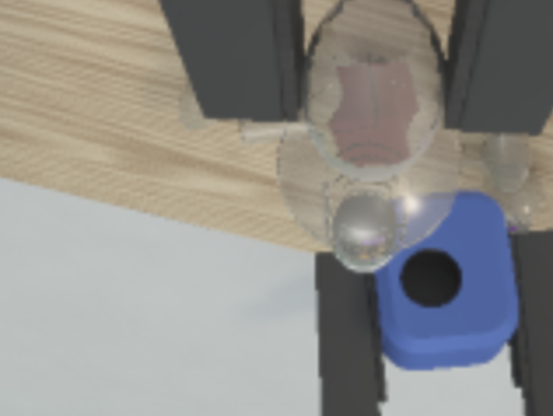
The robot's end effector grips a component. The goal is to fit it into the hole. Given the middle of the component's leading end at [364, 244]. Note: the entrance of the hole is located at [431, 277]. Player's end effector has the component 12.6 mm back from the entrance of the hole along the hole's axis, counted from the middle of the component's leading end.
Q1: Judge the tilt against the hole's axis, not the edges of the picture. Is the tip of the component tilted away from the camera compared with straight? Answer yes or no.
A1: yes
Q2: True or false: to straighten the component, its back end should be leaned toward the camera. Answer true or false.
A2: false
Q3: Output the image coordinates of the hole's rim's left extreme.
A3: [401, 273]
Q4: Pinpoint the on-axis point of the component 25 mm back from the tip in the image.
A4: [367, 192]
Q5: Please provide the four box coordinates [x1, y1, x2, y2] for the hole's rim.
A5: [400, 249, 461, 307]
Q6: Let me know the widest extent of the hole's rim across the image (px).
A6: 61
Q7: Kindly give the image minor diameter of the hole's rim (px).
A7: 57
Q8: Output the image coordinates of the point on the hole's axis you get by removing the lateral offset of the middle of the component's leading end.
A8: [437, 254]
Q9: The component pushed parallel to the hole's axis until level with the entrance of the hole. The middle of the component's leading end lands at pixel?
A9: [362, 268]
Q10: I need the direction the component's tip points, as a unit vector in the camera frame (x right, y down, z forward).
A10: [0.04, 0.21, 0.98]
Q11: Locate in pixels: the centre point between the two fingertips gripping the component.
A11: [373, 86]
